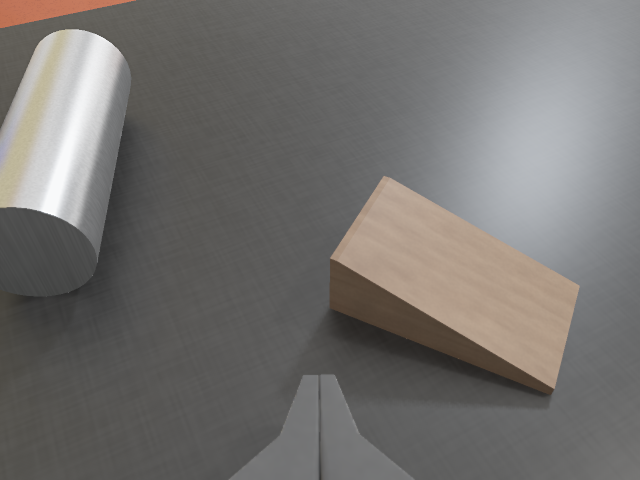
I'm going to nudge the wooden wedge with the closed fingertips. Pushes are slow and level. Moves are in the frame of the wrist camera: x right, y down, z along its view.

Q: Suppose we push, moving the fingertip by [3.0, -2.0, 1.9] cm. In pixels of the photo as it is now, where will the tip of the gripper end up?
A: [434, 307]

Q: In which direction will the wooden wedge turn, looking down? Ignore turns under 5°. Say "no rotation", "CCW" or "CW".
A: CCW

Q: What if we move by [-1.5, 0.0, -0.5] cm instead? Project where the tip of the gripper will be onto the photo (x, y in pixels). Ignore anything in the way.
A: [250, 413]

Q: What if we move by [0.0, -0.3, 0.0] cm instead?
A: [319, 392]
